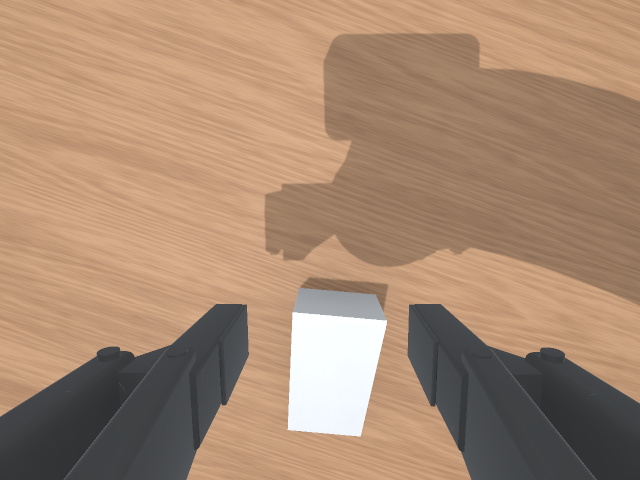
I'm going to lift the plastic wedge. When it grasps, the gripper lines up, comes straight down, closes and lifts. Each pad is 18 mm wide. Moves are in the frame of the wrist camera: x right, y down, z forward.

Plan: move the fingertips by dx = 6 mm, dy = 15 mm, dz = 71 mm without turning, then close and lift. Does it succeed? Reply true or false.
true

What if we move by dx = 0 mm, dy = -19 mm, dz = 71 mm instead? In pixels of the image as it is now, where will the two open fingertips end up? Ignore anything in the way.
(274, 260) and (376, 260)

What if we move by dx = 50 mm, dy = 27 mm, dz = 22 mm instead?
(386, 386) and (523, 387)

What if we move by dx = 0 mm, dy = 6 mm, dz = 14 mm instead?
(255, 337) and (399, 338)

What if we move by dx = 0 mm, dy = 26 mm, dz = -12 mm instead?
(240, 426) and (417, 427)

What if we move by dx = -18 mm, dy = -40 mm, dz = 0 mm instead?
(194, 208) and (354, 208)

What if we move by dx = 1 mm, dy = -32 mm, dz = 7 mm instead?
(253, 232) and (405, 232)

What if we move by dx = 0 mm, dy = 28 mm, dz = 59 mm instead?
(271, 358) and (379, 359)
